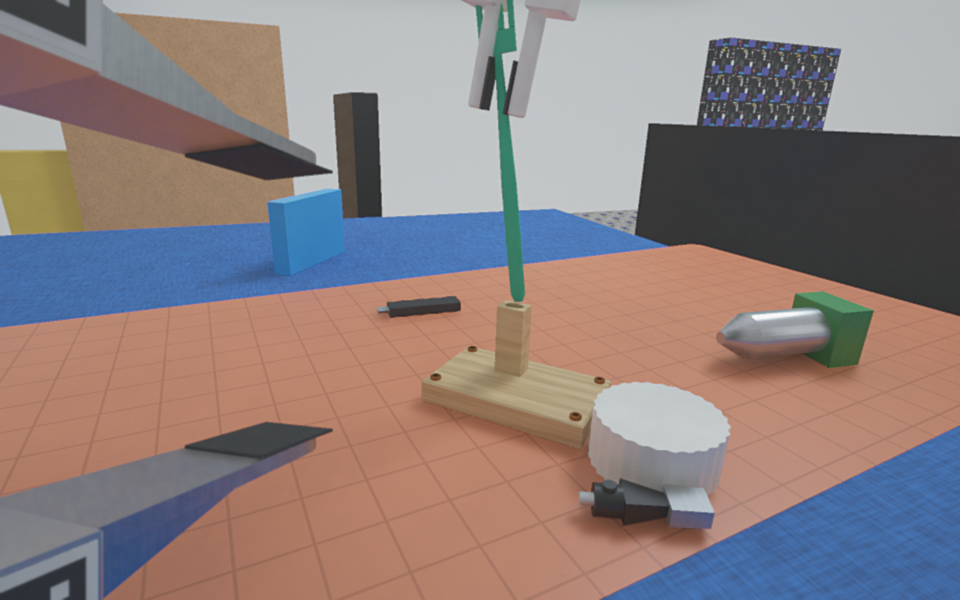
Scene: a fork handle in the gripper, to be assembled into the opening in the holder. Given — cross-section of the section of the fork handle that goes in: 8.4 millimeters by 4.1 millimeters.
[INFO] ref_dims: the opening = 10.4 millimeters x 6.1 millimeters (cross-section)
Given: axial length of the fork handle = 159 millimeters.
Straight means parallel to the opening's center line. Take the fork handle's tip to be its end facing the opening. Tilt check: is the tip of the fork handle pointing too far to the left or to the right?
right
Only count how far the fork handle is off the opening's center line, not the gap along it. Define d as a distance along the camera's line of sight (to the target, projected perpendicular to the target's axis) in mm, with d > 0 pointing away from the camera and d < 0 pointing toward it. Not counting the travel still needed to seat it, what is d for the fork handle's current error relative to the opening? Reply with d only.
4
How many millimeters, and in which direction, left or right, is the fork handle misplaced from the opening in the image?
2 mm, right
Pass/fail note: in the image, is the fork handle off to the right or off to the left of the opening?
Off to the right
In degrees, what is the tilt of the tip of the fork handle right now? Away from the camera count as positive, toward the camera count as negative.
-3.5°
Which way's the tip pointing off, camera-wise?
Toward the camera.
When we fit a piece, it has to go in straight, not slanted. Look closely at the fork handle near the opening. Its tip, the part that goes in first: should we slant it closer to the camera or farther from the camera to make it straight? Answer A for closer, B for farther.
B
